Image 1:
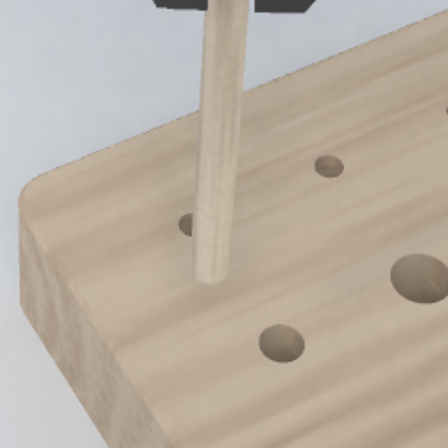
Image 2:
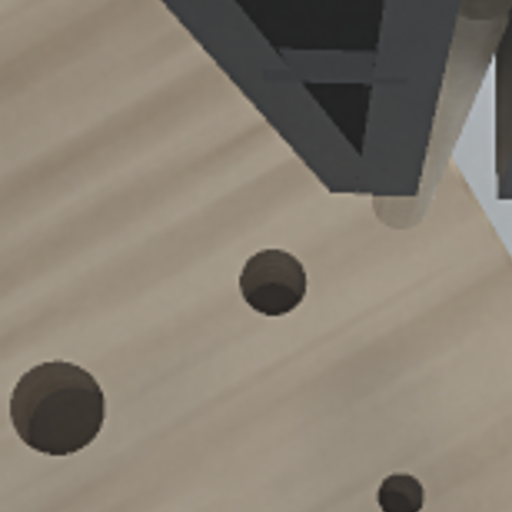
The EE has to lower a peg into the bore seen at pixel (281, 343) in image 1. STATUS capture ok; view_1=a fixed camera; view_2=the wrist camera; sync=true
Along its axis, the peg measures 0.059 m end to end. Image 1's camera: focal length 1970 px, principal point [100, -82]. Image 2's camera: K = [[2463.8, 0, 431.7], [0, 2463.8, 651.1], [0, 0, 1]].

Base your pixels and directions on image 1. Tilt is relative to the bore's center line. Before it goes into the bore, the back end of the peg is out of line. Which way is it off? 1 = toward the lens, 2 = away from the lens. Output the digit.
2
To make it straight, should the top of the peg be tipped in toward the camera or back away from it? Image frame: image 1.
It should be tipped 2 degrees in toward the camera.
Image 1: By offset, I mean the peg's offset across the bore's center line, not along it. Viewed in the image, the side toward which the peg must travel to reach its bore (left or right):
Right
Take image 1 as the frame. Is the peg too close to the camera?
Yes.
